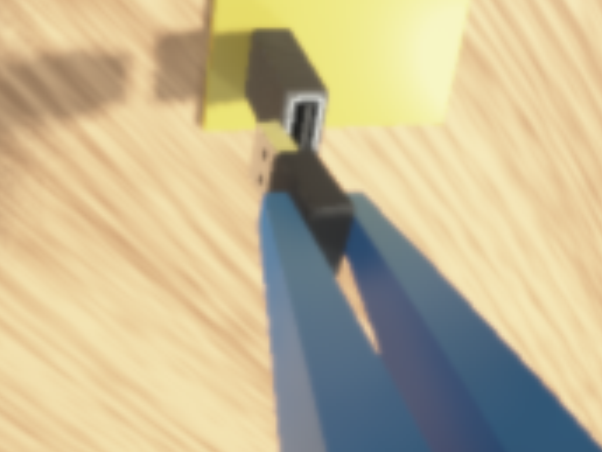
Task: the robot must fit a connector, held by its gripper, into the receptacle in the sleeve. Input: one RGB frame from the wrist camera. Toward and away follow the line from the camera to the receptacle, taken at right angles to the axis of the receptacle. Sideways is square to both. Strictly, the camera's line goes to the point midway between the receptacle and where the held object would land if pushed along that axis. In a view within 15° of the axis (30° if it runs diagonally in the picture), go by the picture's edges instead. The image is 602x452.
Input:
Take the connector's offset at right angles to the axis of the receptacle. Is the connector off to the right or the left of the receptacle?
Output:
It's off to the left.

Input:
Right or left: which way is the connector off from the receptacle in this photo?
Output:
It's off to the left.

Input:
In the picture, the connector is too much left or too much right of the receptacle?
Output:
Too much left

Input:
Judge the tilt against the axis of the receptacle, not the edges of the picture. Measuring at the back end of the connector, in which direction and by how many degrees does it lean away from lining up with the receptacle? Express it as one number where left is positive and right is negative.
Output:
-6°

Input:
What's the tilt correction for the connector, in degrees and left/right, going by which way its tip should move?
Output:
6° right
